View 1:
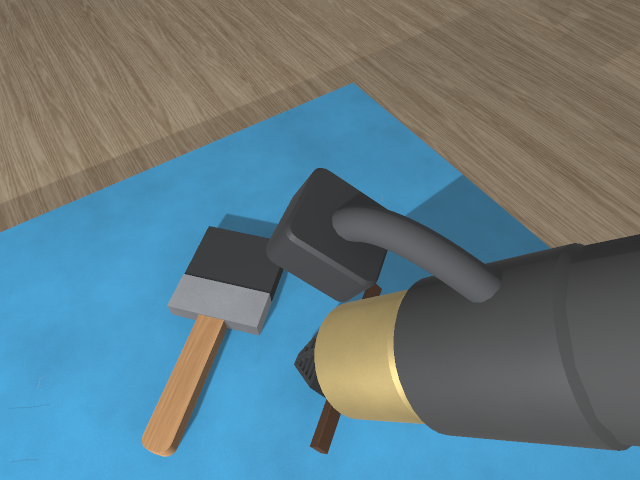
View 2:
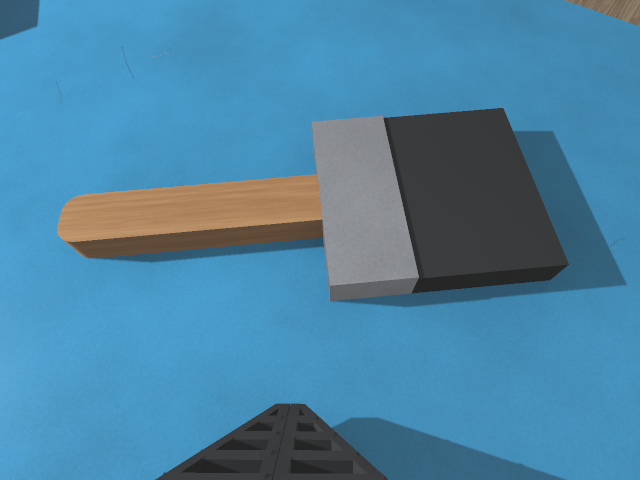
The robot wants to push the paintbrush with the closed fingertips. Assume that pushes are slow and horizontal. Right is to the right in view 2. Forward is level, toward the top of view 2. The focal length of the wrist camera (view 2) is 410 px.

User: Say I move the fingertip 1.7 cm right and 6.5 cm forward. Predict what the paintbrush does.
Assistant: It slides along with almost no turn.

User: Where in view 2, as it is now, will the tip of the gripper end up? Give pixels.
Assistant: [348, 207]

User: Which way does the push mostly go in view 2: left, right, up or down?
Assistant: up

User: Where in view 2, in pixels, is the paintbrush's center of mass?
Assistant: [352, 202]
